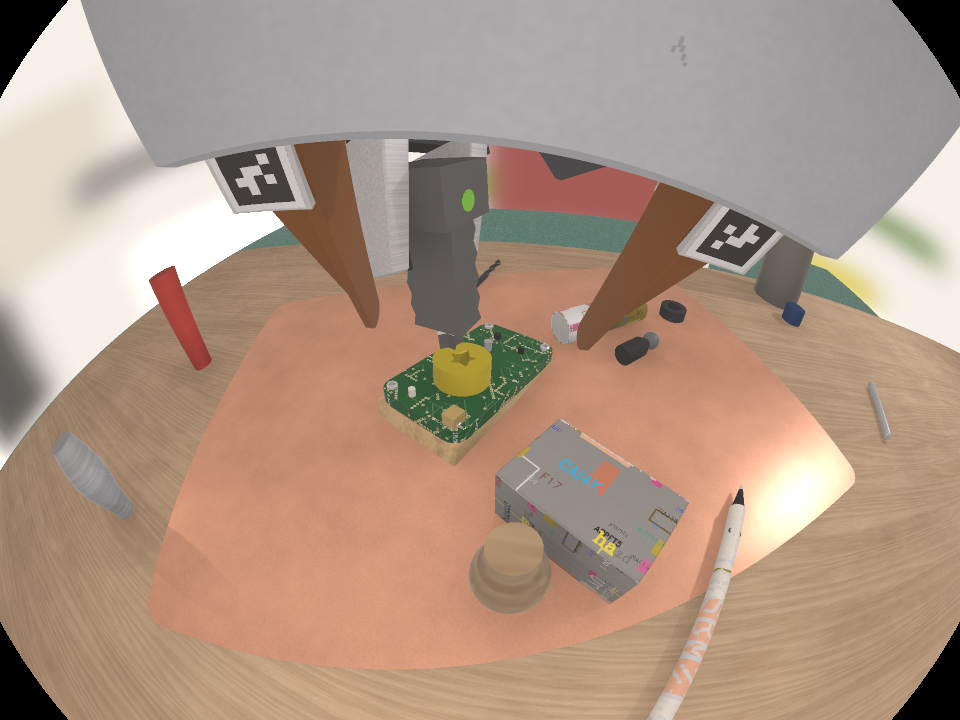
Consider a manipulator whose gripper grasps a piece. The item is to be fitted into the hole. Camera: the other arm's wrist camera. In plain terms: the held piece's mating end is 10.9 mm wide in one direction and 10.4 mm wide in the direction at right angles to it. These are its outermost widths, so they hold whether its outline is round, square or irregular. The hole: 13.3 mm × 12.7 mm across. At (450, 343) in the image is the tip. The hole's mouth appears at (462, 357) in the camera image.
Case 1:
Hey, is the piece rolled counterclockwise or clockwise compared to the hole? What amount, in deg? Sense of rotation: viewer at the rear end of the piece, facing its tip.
Counterclockwise, 8 degrees
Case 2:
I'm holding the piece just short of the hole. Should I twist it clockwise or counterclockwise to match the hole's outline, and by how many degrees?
Clockwise, 8 degrees.
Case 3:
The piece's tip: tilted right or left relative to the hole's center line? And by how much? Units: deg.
Right, 5 degrees
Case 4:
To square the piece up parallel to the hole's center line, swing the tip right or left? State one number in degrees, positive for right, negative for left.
-5
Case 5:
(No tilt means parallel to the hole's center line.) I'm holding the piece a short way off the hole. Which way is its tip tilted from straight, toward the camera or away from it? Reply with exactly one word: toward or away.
away
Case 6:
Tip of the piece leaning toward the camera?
No
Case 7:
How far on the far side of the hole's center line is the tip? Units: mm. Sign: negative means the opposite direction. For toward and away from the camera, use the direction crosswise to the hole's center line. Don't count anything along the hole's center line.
-9
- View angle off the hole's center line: 57 degrees
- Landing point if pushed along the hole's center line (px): (451, 368)
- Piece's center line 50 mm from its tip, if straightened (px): (449, 226)
